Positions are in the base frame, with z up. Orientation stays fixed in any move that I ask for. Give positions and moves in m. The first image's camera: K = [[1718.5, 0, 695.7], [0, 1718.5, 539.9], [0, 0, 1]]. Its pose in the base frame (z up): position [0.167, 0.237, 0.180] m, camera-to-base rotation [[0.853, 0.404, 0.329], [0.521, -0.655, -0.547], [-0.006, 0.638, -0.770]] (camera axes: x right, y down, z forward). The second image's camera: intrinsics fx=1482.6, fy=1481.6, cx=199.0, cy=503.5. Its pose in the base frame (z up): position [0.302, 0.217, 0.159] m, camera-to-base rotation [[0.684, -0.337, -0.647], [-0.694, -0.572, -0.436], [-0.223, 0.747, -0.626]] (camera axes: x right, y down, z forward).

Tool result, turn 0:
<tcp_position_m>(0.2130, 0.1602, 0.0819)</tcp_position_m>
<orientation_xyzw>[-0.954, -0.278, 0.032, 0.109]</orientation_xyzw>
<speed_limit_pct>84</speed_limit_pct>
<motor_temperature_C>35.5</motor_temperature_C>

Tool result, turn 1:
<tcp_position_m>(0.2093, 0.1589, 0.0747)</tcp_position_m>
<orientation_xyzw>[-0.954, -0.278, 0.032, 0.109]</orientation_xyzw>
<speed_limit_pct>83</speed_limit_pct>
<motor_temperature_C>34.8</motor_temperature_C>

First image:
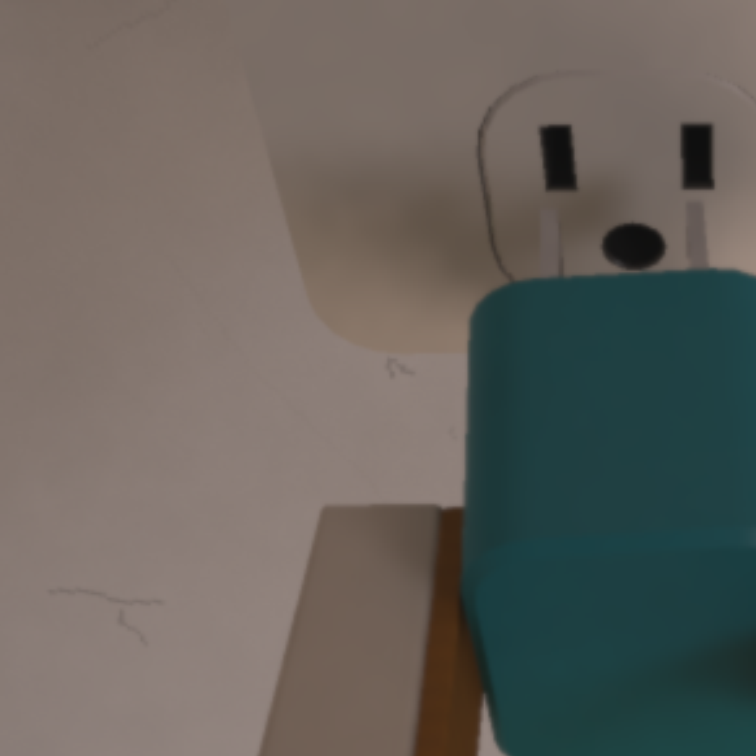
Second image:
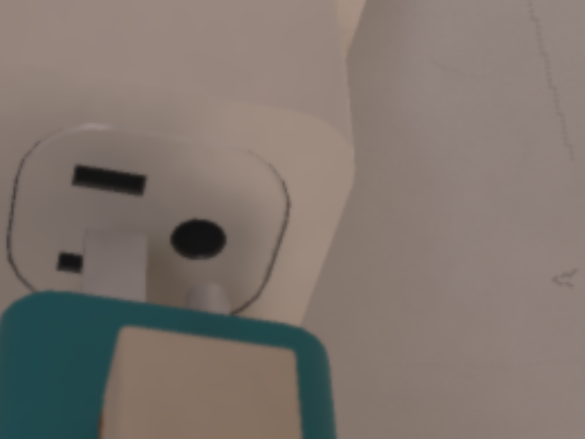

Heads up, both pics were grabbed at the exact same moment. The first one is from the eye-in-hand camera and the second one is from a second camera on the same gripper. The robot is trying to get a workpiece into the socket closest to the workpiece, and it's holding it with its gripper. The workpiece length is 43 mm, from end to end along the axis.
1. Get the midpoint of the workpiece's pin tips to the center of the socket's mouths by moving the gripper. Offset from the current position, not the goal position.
(-0.0014, 0.0025, -0.0080)
